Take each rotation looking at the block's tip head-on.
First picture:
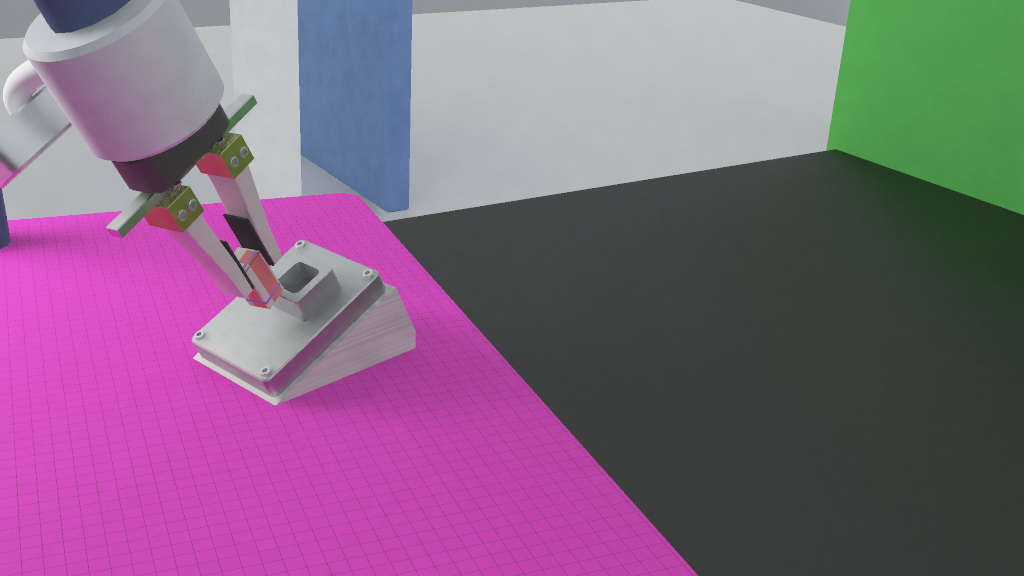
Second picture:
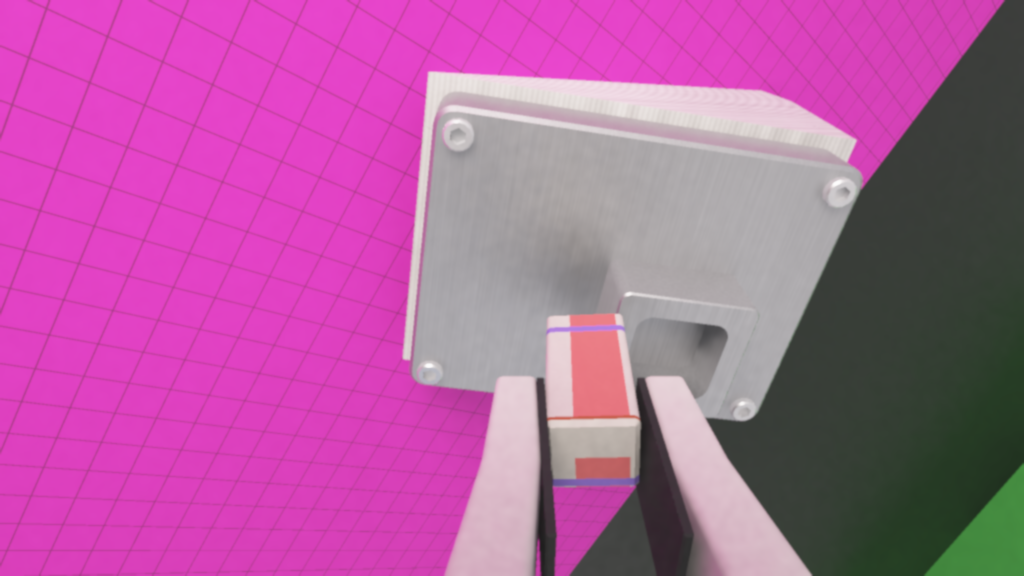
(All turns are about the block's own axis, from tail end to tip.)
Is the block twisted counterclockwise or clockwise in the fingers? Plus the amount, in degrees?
clockwise, 5°
